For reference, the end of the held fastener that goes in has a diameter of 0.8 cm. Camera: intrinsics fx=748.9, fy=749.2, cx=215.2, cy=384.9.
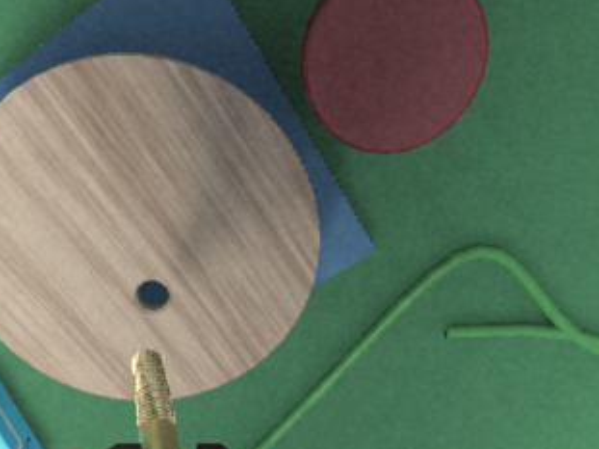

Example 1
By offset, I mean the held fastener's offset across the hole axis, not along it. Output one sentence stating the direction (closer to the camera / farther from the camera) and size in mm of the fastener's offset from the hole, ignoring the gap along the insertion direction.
The fastener is 2 mm closer to the camera.

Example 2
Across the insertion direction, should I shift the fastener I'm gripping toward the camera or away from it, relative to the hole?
I should shift it away from the camera.

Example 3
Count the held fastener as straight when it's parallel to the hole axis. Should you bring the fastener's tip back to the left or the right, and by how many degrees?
The right, 8°

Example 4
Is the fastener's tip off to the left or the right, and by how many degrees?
The left, 8°

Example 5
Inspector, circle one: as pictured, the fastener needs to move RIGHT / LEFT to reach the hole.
Left

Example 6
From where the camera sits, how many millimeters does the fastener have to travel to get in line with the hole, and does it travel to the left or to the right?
1 mm, to the left

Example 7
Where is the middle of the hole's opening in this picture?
(152, 296)

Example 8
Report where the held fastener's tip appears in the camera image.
(149, 361)

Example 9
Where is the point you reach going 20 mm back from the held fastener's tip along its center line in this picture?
(155, 412)

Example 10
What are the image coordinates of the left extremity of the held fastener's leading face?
(132, 360)

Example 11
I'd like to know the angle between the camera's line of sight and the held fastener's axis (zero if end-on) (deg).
33

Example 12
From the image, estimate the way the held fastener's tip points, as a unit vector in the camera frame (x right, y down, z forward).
[-0.14, -0.57, 0.81]

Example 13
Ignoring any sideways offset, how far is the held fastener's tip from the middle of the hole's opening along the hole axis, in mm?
36 mm

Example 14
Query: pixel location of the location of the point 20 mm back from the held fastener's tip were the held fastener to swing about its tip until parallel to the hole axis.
(142, 413)

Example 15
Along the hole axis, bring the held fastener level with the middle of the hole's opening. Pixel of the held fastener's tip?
(158, 290)
